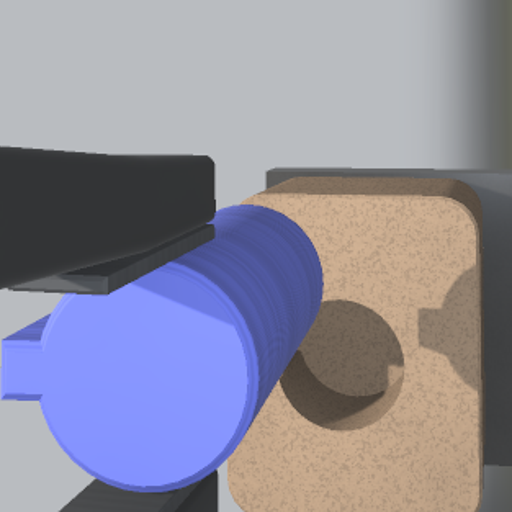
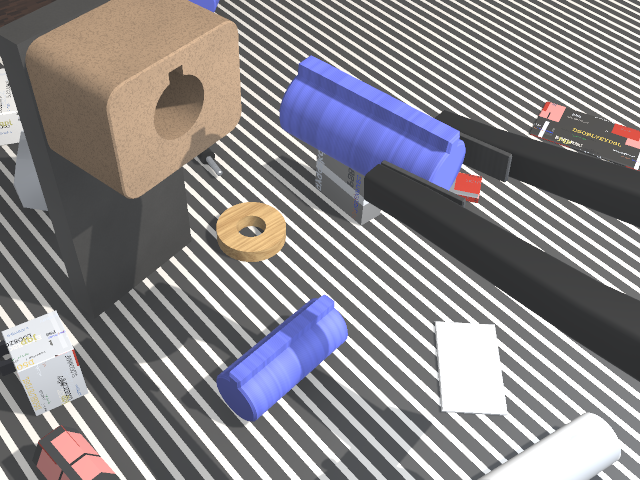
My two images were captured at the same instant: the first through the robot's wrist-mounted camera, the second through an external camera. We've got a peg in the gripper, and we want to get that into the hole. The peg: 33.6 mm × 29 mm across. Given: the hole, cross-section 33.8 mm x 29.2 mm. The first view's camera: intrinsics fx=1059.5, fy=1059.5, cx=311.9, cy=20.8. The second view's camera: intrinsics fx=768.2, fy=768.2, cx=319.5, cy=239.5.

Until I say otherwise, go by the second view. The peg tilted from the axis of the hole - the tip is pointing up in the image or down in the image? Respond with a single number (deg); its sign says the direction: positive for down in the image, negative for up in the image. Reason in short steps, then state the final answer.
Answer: Tip at (300, 98)
50 mm back along its center line: (403, 153)
If it were straight, that would be at (403, 150)
The difference has a component of 3.2 px down in the image
At about 2.67 px/mm, that's 3.2 / 2.67 = 1.2 mm
Its back end leans asin(1.2 / 50) = 1° that way, so its tip points up in the image
Answer: -1

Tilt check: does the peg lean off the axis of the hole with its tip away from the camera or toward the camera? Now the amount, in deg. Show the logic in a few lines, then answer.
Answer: If it were straight, the peg would be seen about 61° from end-on
It's seen about 62° from end-on
Its back end leans 62 - 61 = 1° away from the camera, so its tip points toward the camera
Answer: toward, 1°

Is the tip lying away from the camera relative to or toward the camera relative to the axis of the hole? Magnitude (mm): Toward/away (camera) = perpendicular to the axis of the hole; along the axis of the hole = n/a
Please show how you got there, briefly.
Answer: The second view: tip at (300, 98), hole at (179, 107)
The first view: tip at (248, 280), hole at (340, 365)
Let g be the gap along the axis, d the offset away from the second view's camera, and s the offset downward in the second view
s ≈ -26.4 mm
In the second view it looks 39.8 mm out along the axis: 0.8 g + 0.6 d + 0.03 s = 39.8
In the first view it looks -4.1 mm out along the axis: 0.29 g - 0.92 d + 0.26 s = -4.1
Solving: g = 42.9 mm, d = 10.5 mm
Answer: away, 10.5 mm

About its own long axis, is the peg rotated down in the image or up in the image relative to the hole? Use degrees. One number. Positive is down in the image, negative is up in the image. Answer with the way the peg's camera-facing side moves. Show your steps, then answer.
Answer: Across its tip, its midline runs from (298, 127) to (302, 65)
Matched to the hole, that would run from (298, 127) to (302, 65)
So it's rolled about 0°
Answer: 0

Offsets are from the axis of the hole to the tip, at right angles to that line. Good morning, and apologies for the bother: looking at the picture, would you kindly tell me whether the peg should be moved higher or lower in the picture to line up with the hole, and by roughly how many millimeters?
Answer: Lower, by 26.4 mm

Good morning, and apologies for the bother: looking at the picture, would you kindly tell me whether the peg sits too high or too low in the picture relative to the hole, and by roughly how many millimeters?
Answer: Too high, by 26.4 mm

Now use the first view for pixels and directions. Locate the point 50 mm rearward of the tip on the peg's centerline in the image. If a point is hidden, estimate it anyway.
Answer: (181, 341)

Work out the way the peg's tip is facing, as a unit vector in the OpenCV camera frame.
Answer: [0.13, 0.07, 0.99]

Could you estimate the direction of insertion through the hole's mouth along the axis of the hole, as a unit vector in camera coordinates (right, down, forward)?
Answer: [0.17, 0.06, 0.98]

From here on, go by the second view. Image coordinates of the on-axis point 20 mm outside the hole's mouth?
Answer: (215, 127)

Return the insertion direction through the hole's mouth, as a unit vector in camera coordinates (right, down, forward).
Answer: [-0.79, -0.47, 0.39]

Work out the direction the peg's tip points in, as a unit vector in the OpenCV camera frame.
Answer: [-0.79, -0.49, 0.36]

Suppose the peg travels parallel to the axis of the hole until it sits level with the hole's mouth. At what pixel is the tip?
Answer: (221, 58)

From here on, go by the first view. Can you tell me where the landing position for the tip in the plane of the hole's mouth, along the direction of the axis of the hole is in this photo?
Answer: (291, 247)

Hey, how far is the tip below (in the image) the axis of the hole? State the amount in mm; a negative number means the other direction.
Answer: -26.1

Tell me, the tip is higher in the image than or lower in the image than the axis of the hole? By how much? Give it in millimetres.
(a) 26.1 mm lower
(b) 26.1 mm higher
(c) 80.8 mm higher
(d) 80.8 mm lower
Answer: b

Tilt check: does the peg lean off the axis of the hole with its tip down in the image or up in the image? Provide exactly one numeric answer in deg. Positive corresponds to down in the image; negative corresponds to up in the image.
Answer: 0
